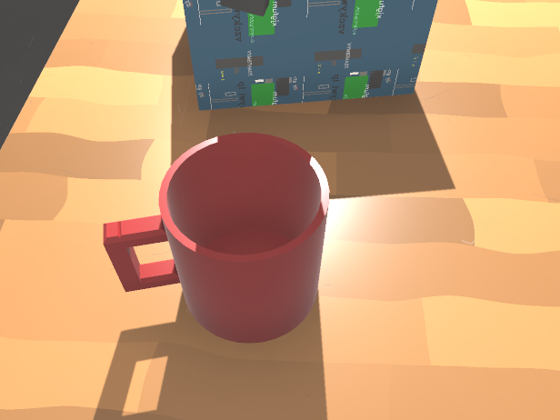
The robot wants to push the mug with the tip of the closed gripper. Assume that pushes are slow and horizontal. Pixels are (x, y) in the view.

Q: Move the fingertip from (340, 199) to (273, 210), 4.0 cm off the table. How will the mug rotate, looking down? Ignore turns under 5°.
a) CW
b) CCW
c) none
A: b
